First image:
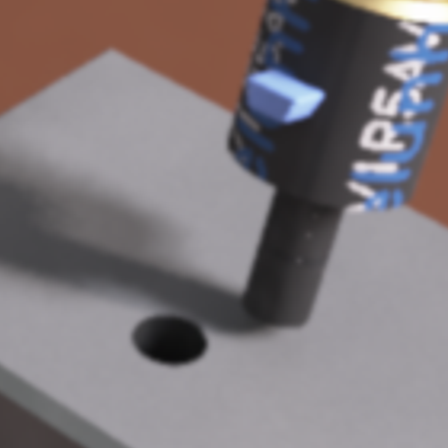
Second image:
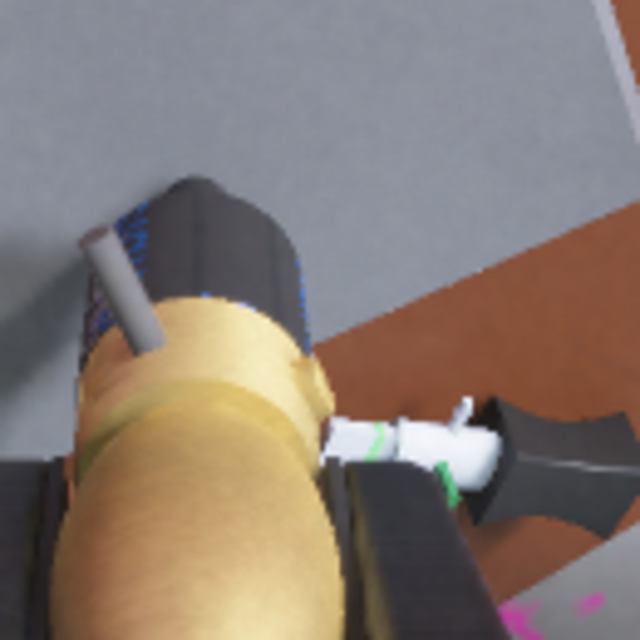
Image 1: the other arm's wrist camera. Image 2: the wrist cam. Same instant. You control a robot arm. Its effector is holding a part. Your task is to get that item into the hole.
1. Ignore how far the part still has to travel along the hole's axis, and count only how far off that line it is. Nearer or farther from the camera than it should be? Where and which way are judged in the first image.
farther
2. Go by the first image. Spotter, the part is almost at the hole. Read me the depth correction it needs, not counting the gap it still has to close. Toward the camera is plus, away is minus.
+5 mm
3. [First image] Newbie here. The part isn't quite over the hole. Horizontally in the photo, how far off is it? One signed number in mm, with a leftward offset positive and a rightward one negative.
-10 mm
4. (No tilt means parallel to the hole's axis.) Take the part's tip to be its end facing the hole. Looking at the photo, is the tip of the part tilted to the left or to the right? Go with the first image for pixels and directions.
To the left.
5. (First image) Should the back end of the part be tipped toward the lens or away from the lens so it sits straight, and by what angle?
Toward the lens, 14°
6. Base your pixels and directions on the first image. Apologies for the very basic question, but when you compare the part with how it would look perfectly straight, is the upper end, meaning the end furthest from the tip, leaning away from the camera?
Yes
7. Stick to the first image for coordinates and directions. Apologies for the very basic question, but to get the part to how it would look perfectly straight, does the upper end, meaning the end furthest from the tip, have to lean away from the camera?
No
